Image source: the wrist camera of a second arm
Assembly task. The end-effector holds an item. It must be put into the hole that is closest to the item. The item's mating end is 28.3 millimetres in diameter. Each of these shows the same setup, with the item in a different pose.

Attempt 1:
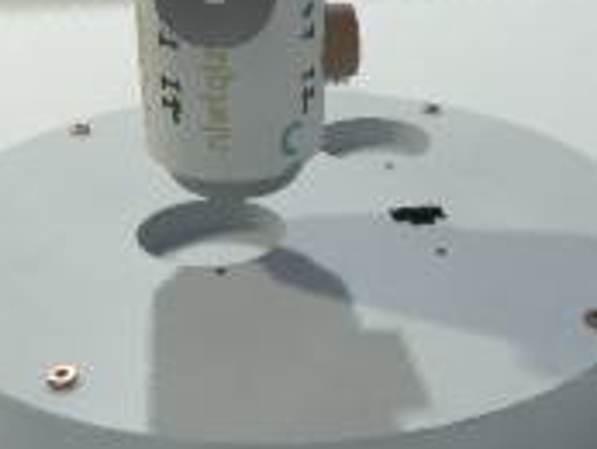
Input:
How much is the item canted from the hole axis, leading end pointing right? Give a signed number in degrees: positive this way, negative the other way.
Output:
0

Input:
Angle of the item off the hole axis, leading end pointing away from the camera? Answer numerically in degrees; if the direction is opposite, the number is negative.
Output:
7

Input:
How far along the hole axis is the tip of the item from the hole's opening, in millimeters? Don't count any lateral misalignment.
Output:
15.0 mm

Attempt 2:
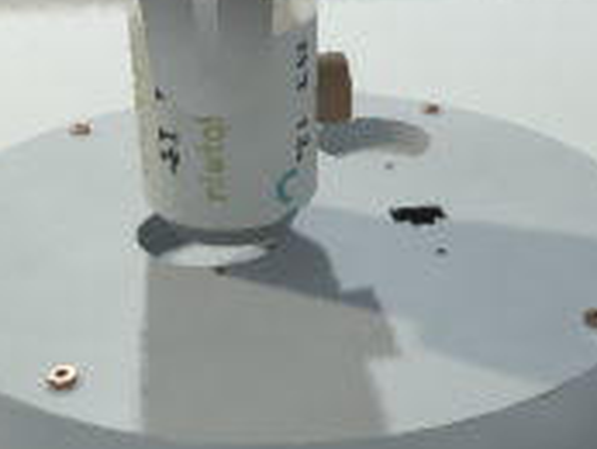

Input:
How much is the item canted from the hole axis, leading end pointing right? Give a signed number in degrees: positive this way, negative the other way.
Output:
1

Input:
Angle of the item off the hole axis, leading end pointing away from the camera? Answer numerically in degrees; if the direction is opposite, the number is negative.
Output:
6

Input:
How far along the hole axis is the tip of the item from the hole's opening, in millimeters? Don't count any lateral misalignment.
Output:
4.2 mm

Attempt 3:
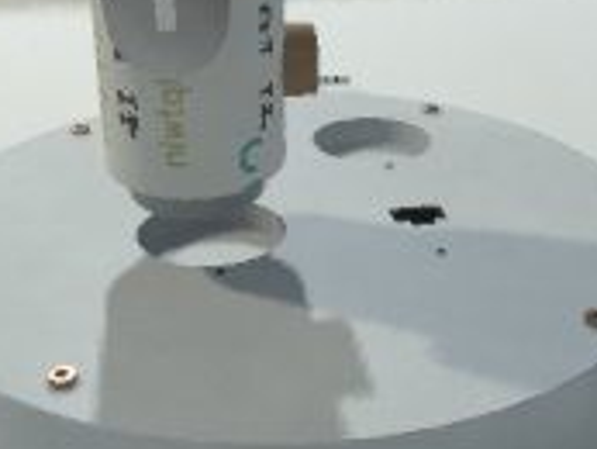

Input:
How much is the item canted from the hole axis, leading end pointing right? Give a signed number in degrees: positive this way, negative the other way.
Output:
0

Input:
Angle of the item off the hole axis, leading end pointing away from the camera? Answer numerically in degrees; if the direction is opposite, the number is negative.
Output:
4

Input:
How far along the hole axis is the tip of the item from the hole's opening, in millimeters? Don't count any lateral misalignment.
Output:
11.2 mm

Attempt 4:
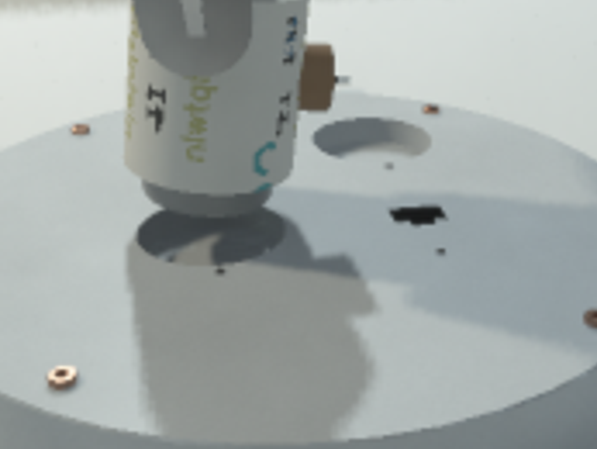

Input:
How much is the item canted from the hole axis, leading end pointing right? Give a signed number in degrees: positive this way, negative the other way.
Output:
-6

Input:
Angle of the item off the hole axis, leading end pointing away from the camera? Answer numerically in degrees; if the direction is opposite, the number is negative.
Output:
-1

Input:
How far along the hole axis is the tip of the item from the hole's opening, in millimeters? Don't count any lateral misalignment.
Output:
5.3 mm

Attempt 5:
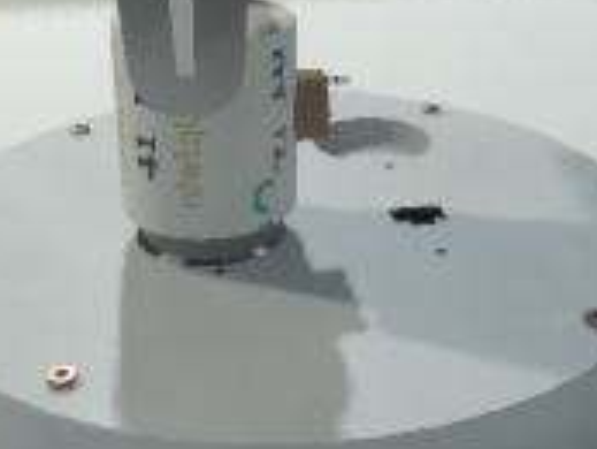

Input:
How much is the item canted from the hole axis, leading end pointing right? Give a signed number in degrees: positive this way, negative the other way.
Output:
0

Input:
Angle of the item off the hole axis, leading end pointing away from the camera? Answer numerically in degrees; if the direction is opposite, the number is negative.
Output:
0

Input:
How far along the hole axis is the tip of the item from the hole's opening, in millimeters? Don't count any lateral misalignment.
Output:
0.1 mm

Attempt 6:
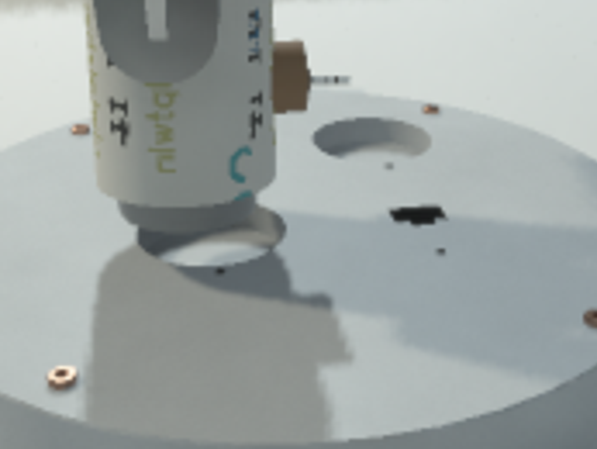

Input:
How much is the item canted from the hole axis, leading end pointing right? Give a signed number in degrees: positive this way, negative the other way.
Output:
0

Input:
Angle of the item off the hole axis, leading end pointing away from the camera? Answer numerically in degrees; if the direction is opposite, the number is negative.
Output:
-5

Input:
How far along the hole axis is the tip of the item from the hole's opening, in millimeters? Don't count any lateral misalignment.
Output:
6.9 mm

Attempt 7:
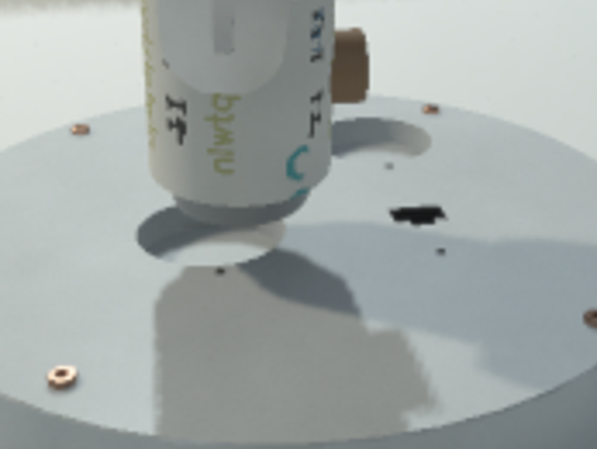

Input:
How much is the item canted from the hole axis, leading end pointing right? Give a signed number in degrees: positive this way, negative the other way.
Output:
-1

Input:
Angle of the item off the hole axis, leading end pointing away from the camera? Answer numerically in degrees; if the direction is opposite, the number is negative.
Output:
4

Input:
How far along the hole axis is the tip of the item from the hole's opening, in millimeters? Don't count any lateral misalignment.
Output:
11.4 mm

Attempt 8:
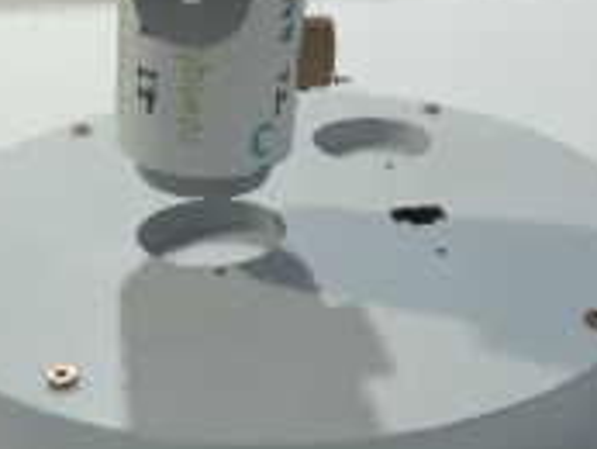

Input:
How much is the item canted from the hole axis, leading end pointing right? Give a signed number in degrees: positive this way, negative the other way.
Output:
-5

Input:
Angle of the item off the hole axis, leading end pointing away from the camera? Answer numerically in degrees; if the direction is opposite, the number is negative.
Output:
2

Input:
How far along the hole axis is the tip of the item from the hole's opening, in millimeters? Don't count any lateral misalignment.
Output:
13.2 mm
